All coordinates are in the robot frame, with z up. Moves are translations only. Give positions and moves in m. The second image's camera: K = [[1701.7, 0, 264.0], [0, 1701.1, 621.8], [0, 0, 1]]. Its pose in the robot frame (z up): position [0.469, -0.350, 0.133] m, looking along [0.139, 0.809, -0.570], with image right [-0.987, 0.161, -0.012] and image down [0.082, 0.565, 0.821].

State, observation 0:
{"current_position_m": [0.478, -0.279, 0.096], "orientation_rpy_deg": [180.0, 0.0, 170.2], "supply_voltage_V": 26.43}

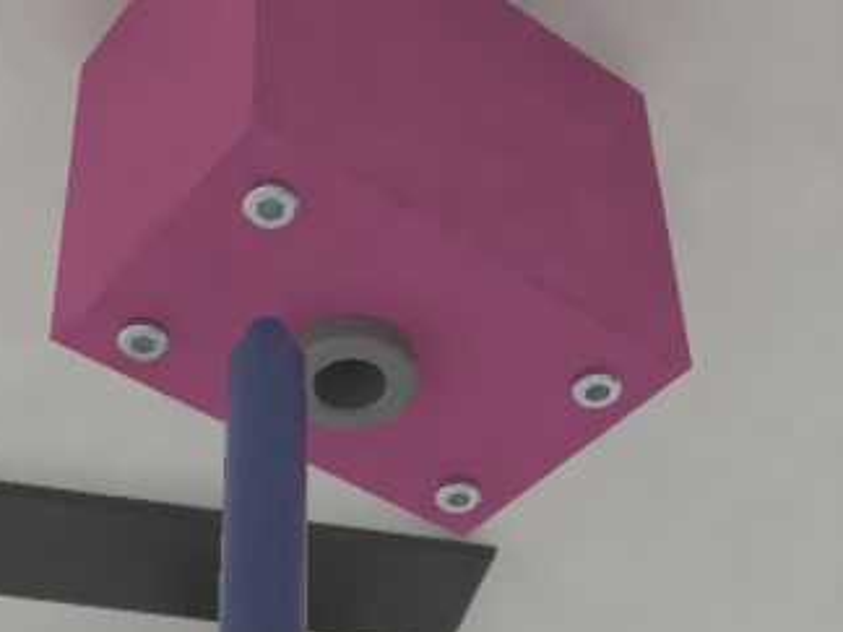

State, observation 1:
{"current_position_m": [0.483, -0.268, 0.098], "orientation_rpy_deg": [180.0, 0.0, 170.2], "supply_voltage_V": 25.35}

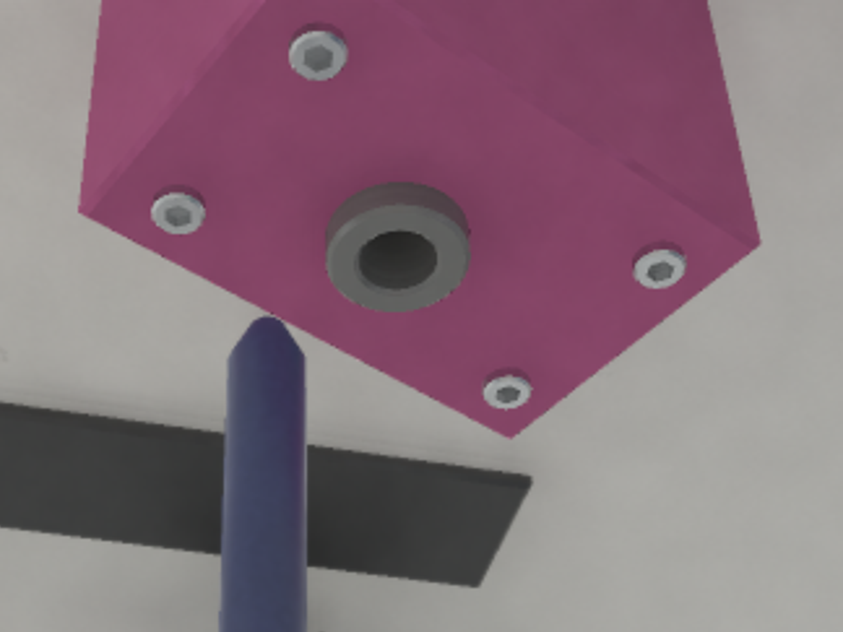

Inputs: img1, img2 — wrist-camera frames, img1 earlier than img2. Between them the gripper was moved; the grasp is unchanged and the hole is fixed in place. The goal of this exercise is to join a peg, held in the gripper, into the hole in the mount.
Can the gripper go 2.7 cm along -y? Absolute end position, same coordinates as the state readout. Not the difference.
[0.483, -0.295, 0.098]

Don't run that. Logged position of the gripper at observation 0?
[0.478, -0.279, 0.096]

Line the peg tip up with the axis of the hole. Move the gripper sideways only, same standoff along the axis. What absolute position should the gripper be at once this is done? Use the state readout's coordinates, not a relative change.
[0.474, -0.263, 0.098]
